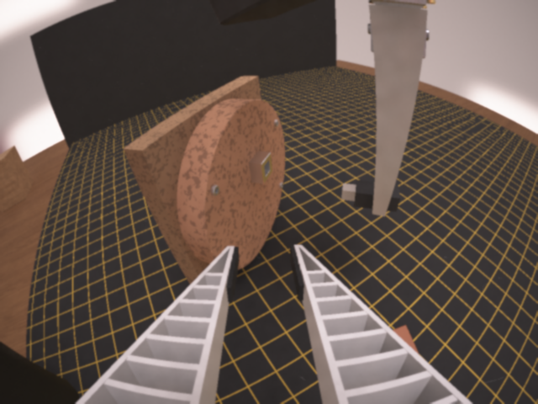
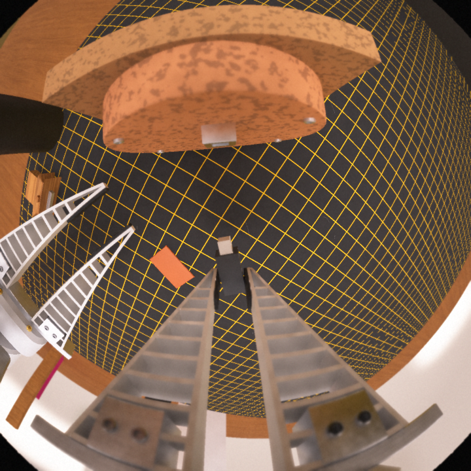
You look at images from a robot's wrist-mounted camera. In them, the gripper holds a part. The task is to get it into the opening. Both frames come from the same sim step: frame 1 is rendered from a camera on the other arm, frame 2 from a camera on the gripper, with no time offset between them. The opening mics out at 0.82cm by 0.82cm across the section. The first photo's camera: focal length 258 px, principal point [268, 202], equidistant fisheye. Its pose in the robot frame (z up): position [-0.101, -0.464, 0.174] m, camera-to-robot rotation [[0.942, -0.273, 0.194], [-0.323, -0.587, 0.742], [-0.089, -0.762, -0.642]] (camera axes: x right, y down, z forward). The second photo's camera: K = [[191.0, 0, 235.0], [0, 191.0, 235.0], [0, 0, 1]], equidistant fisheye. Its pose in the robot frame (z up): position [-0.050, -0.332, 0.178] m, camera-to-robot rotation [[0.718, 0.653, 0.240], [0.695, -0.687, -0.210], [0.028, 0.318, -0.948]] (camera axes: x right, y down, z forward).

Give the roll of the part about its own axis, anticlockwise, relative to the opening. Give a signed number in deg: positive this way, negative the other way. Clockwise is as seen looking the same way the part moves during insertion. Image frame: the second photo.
0
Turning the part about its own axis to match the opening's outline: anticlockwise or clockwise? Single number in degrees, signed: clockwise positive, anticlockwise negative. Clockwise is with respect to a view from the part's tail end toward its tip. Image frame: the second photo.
0
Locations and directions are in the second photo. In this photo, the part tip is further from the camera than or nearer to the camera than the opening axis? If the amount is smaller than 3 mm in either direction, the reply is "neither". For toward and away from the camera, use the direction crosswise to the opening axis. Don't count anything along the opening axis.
Further
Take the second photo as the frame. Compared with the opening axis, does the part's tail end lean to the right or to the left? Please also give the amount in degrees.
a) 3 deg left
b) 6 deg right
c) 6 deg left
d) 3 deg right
b
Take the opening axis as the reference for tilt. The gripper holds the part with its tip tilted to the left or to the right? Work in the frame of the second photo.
The tip is tilted to the left.
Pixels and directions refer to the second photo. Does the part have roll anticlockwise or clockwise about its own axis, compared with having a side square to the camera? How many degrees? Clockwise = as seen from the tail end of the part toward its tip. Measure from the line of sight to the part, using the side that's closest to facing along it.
Hard to tell from this view: probably between 22 deg clockwise and 15 deg anticlockwise. A closer look or another angle would help.
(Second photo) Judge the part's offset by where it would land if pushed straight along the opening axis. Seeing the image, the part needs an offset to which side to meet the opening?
The right
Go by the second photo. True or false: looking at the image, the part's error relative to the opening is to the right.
False
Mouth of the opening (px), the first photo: [267, 168]
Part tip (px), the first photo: [342, 191]
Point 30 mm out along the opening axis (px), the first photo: [311, 175]
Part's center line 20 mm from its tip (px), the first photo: [373, 195]
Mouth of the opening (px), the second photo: [220, 144]
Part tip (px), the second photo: [223, 238]
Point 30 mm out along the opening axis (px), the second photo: [225, 203]
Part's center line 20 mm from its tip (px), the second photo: [230, 269]
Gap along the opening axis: 0.0510 m
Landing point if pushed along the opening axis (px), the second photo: [215, 146]
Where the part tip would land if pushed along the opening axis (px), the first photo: [266, 178]
